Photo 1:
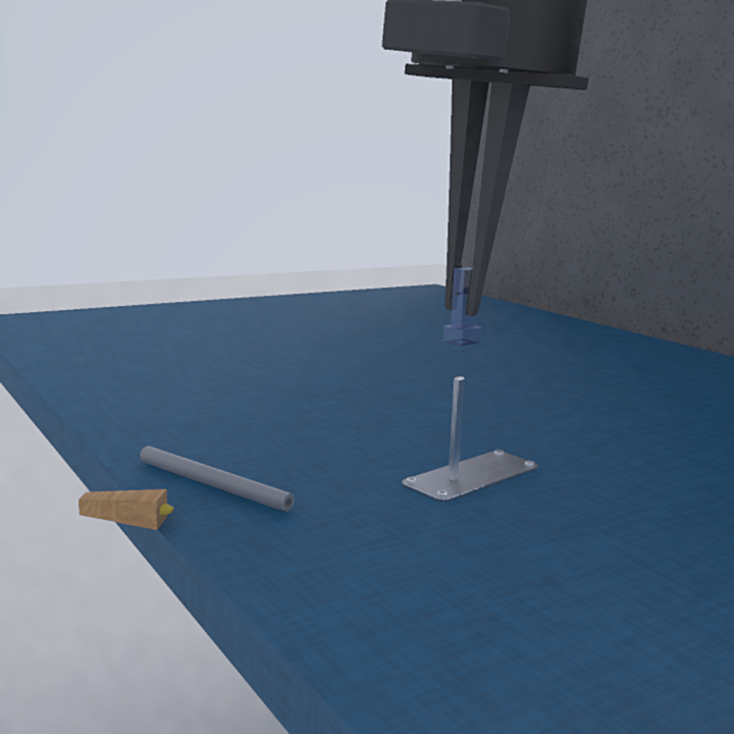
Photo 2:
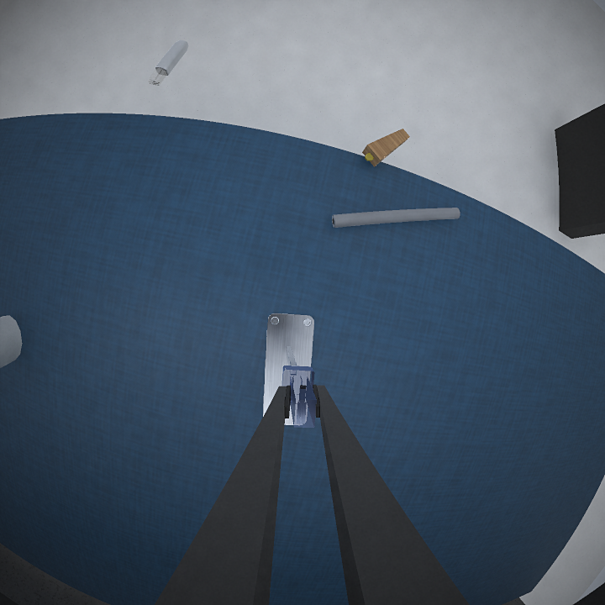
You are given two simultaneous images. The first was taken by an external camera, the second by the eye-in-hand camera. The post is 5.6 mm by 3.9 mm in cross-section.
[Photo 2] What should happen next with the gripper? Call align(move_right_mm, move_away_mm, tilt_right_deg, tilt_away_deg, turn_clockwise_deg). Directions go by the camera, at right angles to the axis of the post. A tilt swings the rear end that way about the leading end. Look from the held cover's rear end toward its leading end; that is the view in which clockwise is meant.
align(0.0, -0.1, 0, 0, 0)
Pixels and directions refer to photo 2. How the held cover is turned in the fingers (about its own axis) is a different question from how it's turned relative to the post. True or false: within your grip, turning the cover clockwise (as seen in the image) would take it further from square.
True
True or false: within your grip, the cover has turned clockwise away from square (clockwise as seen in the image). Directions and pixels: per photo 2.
True
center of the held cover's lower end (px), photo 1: (461, 342)
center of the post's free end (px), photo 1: (459, 377)
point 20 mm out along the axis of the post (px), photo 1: (461, 343)
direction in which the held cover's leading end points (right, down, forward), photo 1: [-0.03, 0.97, 0.25]
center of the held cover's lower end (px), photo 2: (296, 381)
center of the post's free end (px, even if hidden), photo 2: (293, 370)
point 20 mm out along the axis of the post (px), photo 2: (296, 381)
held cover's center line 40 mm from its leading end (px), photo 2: (304, 412)
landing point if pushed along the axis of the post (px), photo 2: (293, 370)
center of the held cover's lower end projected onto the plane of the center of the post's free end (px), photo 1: (459, 377)
